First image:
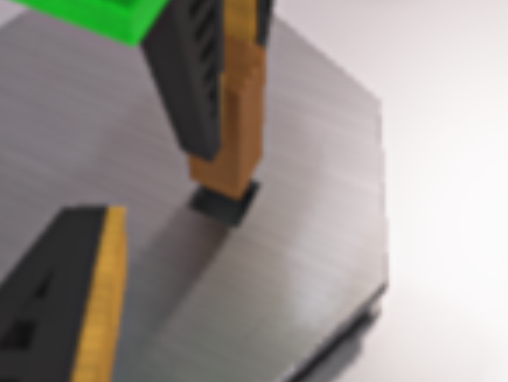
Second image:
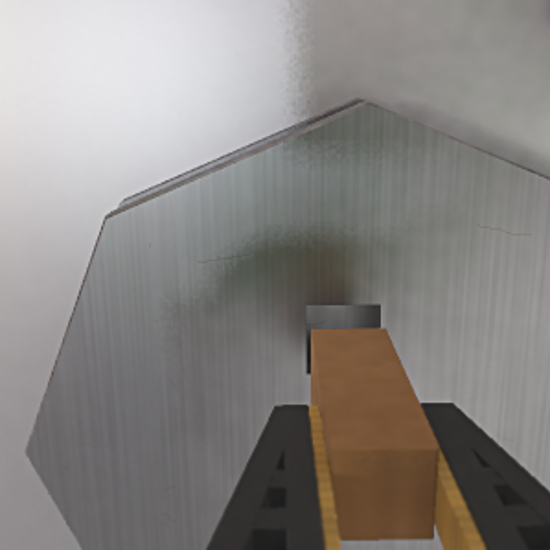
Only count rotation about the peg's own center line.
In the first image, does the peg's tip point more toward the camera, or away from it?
away
